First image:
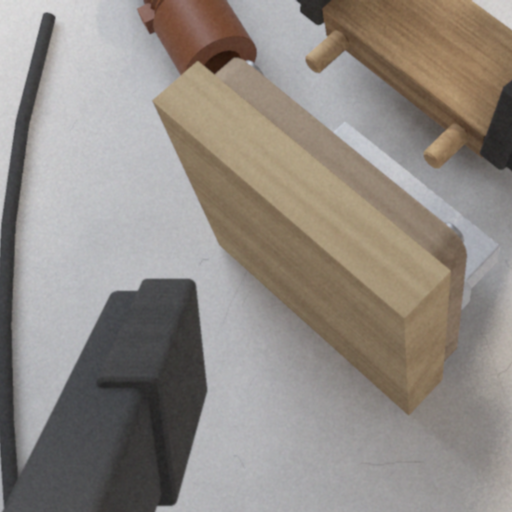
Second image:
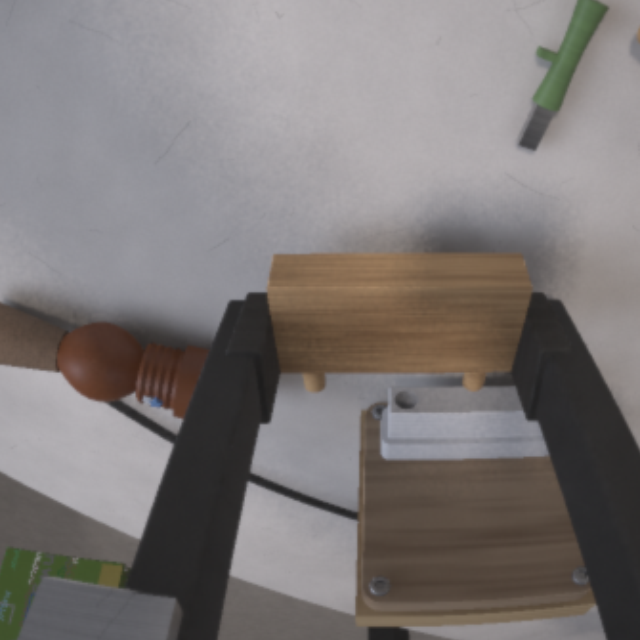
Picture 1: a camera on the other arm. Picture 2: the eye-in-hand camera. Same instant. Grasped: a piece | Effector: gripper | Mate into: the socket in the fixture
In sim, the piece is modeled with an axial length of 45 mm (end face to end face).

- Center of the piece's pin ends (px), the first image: [369, 112]
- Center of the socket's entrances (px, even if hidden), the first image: [420, 190]
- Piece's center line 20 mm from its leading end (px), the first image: [417, 67]
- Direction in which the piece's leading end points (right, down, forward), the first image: [-0.68, 0.68, -0.26]
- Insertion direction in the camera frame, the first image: [-0.68, 0.68, -0.26]
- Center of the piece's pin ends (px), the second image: [394, 385]
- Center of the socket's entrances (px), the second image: [481, 399]
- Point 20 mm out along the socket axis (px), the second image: [491, 356]
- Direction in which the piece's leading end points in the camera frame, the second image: [0.00, 0.74, 0.68]
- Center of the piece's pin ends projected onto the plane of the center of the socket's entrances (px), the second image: [393, 401]
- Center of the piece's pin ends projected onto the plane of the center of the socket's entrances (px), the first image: [349, 131]

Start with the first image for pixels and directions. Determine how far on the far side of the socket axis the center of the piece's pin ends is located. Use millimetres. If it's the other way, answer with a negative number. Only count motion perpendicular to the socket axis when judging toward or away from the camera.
9.3

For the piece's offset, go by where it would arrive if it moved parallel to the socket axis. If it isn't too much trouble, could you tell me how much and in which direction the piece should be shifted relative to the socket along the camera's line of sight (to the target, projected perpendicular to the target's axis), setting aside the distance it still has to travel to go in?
9.3 mm toward the camera
